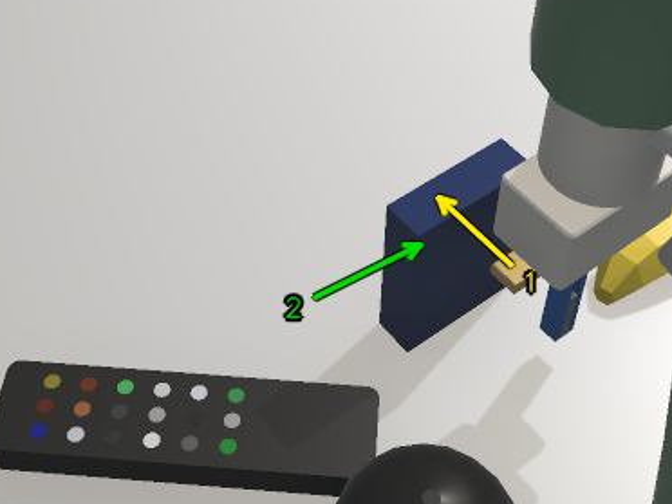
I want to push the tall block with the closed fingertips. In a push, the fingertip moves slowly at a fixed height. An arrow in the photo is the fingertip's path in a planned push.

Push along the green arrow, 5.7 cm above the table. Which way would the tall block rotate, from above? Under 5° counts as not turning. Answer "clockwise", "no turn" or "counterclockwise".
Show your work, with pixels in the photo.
The push goes from (315, 297) to (420, 245).
In the photo, it goes mostly right.
The center of mass is at (453, 247). Projected to the push's height, it's at (455, 227).
The push's line passes through the center of mass.
Pushing right, through the center of mass, slides it with almost no turn.
Answer: no turn
